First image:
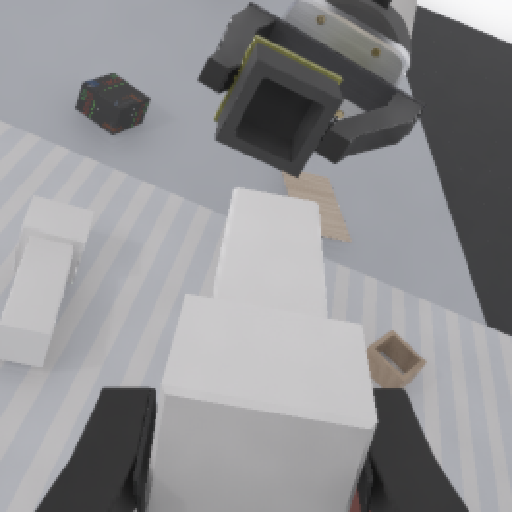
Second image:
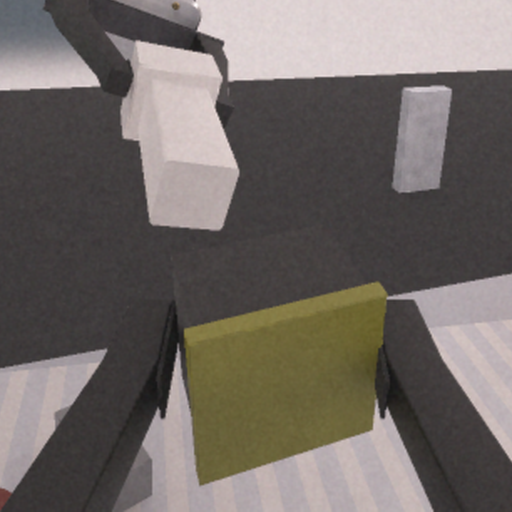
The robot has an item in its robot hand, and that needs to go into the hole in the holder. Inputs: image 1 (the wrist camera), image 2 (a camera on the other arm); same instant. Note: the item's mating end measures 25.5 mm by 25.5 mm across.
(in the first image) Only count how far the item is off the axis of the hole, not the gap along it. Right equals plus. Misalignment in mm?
-4.9 mm
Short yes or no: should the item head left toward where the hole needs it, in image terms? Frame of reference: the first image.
No
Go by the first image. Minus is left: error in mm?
-4.9 mm
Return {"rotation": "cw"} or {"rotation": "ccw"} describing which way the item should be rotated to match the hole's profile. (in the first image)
{"rotation": "cw"}
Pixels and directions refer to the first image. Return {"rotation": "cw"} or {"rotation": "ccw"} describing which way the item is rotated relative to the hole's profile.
{"rotation": "ccw"}
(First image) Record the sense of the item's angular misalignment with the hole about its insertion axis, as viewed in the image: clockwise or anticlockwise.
anticlockwise
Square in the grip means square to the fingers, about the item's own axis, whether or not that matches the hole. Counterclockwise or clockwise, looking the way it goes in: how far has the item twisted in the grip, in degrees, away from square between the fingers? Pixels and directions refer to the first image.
clockwise, 10 degrees
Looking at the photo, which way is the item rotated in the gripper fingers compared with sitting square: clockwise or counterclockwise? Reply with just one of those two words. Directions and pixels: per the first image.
clockwise
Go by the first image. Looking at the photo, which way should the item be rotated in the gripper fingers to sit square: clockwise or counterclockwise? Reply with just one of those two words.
counterclockwise
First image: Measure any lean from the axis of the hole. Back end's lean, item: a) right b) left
b
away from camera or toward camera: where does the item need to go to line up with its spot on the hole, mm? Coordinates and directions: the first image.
toward camera, 10.4 mm
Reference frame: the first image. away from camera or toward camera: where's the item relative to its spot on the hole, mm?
away from camera, 10.4 mm
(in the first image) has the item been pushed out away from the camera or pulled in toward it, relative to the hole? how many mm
pushed out away from the camera, 10.4 mm
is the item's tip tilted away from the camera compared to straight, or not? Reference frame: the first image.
yes
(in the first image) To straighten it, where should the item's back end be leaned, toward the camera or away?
It should be leaned away from the camera.
